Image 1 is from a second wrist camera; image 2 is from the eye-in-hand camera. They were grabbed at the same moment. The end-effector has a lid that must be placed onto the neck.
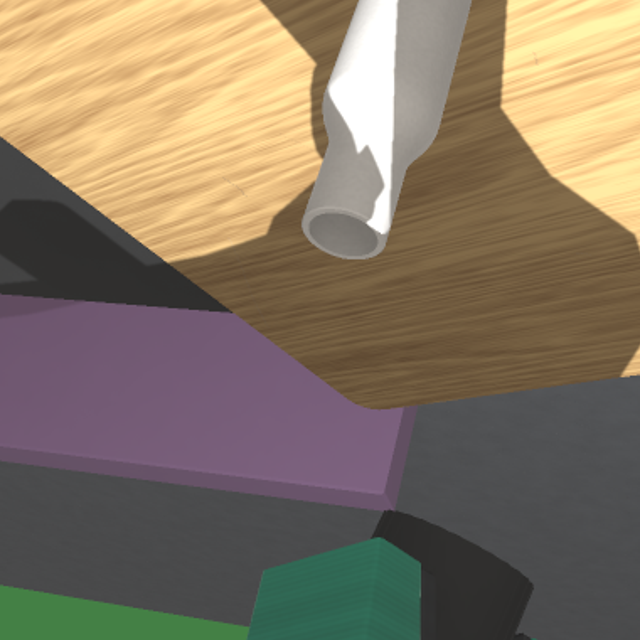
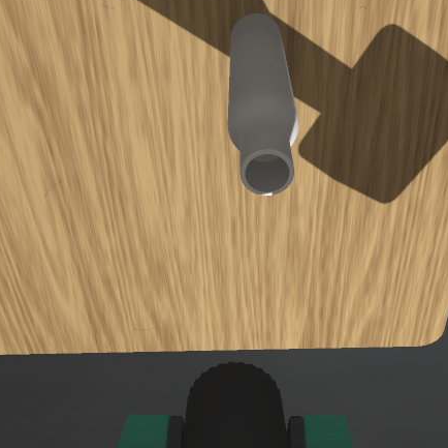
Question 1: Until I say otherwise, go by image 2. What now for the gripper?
Swing the lid's back end 2° left and 17° farther from the camera, pivoting on its leading end. Shift the lid 8.0 mm right and 23.0 mm closer to the camera. Then push it straight on.
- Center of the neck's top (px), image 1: (343, 235)
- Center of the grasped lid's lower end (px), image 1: (457, 549)
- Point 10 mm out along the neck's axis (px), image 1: (324, 295)
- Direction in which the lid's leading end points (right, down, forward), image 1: [0.43, -0.80, 0.42]
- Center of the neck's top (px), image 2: (267, 173)
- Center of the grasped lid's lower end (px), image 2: (234, 402)
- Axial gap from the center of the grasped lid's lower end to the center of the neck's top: 41.7 mm
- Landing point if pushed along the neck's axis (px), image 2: (235, 255)
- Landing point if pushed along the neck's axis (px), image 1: (513, 231)

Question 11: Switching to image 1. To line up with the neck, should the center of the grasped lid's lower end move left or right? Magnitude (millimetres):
22.1 mm left

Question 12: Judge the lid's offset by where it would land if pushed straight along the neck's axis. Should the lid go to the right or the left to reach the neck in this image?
The left
